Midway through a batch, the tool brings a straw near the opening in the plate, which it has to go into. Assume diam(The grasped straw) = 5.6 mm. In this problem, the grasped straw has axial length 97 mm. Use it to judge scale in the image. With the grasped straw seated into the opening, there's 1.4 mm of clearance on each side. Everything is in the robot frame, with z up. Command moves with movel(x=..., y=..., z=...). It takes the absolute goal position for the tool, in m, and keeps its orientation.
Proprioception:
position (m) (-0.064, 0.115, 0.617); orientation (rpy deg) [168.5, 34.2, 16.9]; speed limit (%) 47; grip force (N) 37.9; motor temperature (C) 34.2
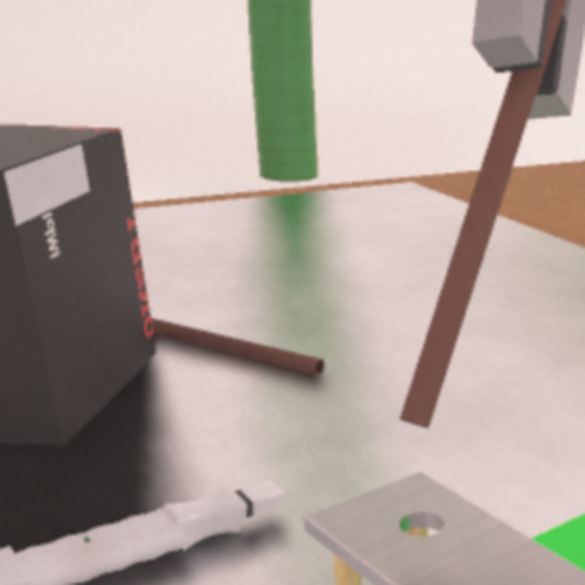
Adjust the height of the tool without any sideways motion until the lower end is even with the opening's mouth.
movel(x=-0.064, y=0.115, z=0.598)

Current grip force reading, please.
37.9 N
